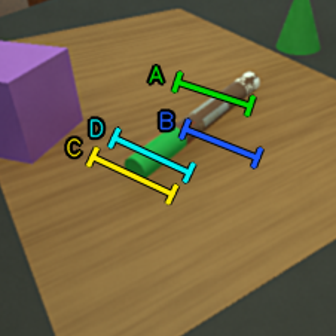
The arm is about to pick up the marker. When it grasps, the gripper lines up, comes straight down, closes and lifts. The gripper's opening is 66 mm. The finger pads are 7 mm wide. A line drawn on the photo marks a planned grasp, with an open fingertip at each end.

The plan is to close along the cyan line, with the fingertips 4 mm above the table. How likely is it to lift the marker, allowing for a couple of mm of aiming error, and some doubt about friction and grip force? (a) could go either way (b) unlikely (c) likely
c
